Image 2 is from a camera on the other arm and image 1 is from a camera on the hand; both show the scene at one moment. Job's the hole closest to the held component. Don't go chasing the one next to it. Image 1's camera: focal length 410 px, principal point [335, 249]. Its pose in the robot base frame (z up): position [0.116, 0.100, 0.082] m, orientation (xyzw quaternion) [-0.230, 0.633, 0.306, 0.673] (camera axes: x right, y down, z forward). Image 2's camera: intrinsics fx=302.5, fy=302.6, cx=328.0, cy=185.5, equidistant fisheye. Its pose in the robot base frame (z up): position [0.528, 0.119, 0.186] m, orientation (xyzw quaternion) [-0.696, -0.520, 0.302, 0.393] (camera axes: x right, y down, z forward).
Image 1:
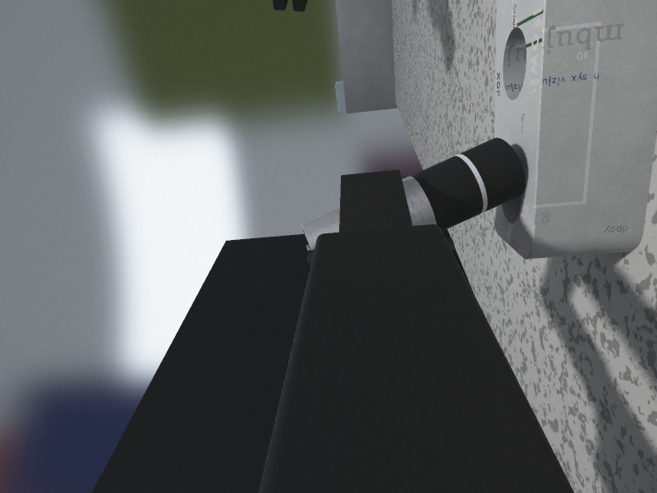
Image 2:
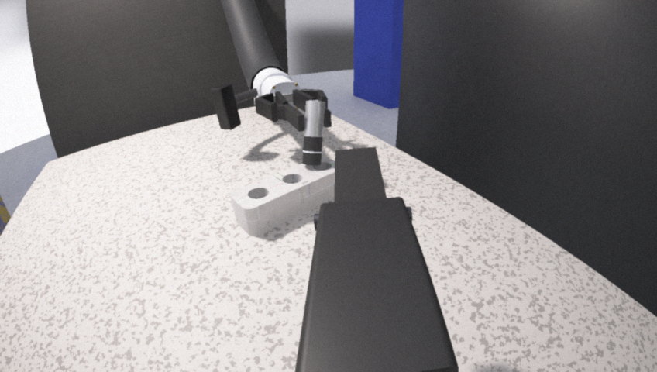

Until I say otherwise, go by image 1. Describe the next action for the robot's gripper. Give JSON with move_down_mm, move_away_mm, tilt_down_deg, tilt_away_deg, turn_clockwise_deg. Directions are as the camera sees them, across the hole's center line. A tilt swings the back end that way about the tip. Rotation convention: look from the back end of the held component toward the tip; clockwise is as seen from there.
{"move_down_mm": 8.8, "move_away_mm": 8.2, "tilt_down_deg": -19, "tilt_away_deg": 9, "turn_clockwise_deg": 0}
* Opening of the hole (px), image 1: [510, 193]
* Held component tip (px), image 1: [506, 167]
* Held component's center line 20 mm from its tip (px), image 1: [451, 192]
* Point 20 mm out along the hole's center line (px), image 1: [452, 198]
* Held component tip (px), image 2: [311, 164]
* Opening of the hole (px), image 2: [322, 166]
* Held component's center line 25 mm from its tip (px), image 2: [312, 141]
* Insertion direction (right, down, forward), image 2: [0.01, 0.86, 0.51]
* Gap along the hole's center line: 3.6 mm
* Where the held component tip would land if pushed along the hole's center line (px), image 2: [311, 167]
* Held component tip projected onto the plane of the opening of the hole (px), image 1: [517, 166]
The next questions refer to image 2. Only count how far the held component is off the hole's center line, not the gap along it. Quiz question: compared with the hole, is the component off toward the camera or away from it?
Toward it
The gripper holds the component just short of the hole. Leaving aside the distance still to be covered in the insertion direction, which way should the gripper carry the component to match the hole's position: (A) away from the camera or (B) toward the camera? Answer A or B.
A
